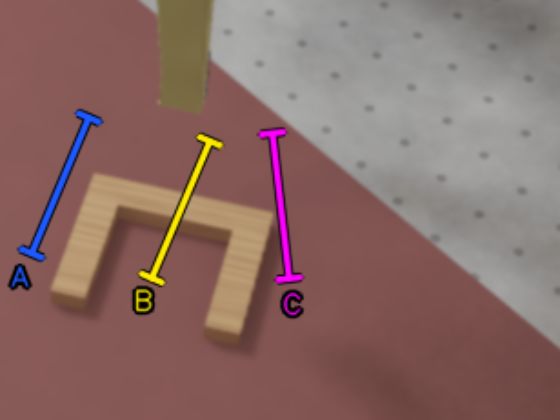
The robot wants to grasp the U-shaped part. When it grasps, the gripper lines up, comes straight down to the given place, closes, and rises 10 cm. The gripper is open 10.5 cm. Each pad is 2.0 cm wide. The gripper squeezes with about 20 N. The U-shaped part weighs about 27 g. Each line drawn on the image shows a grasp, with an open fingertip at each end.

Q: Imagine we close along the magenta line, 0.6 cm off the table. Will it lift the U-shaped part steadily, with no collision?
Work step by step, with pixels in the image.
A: Open fingertips: [272, 133] and [289, 278]
Way in: clear.
The fingers overlap it by 0.5 cm from their tips.
They only catch its edge, so the first finger pushes it aside.
Answer: No.
